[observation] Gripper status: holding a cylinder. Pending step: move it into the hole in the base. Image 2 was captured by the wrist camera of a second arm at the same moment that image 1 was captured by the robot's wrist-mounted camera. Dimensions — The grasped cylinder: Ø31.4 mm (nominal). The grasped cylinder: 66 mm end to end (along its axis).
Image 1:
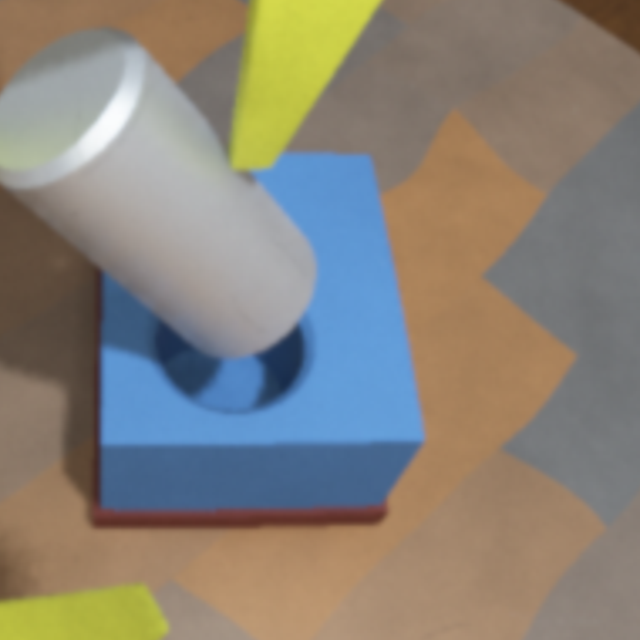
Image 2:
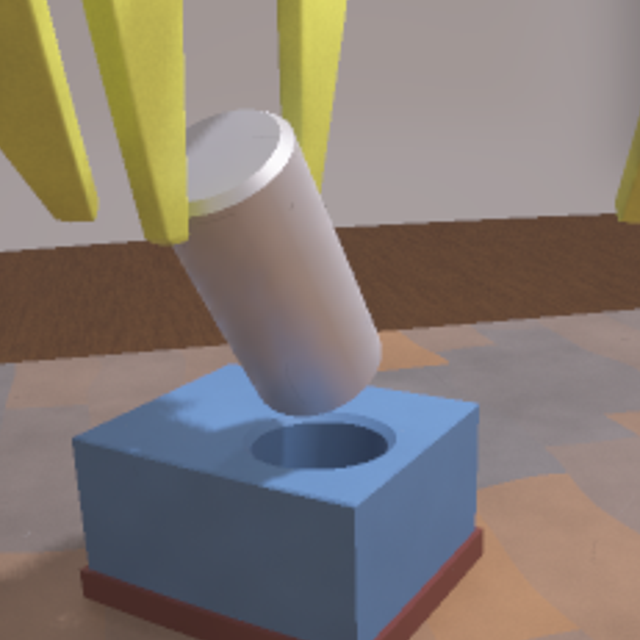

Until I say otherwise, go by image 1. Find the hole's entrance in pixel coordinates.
(231, 337)
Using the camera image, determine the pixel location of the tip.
(249, 291)
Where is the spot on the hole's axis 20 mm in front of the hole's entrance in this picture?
(243, 285)
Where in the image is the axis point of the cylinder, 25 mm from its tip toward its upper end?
(187, 228)
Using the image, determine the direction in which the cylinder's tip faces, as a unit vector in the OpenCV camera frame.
[0.57, 0.48, 0.67]
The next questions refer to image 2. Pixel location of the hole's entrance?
(319, 438)
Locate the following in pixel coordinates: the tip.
(319, 367)
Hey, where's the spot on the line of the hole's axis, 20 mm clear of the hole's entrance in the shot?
(316, 359)
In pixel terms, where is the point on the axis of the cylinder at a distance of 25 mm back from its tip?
(284, 296)
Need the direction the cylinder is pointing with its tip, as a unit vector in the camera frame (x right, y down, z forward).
[0.29, 0.66, 0.70]
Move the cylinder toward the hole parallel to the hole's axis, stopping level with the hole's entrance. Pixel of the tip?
(321, 436)
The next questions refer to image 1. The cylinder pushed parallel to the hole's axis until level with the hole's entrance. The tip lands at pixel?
(239, 336)
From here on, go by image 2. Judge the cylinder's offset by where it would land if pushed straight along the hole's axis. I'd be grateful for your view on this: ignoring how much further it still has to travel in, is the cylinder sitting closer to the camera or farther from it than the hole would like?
farther
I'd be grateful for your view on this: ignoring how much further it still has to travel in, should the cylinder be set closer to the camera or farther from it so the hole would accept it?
closer
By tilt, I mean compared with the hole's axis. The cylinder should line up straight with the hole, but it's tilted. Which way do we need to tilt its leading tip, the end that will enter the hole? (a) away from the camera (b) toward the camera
b
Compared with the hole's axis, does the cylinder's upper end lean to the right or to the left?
Left
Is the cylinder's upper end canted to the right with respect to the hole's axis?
No
